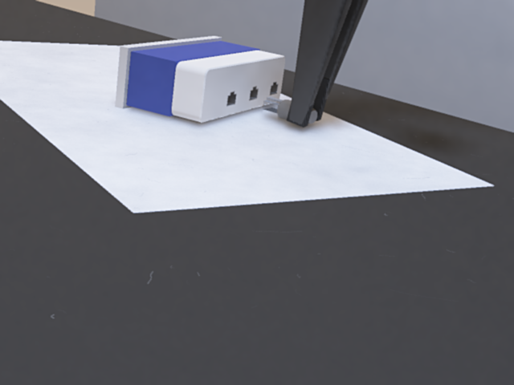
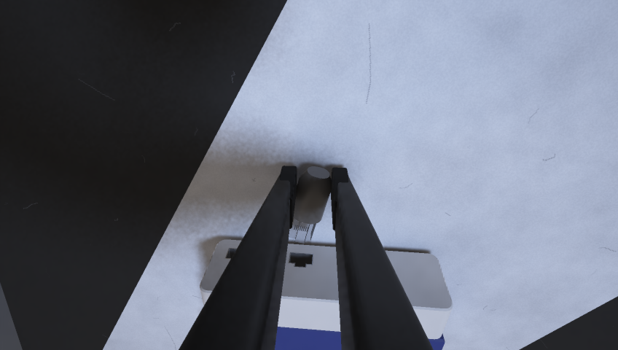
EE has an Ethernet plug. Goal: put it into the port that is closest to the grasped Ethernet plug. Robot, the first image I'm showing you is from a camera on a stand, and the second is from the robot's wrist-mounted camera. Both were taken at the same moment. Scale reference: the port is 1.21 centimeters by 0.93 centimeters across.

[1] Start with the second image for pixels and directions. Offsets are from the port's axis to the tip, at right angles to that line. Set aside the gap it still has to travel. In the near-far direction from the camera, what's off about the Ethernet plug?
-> It's too far from the camera.
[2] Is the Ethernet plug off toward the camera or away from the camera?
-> away from the camera
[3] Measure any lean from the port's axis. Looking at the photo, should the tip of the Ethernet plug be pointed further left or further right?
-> It should be pointed further right.
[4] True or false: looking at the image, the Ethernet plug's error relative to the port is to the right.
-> False
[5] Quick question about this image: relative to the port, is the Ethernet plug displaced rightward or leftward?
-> It's displaced leftward.
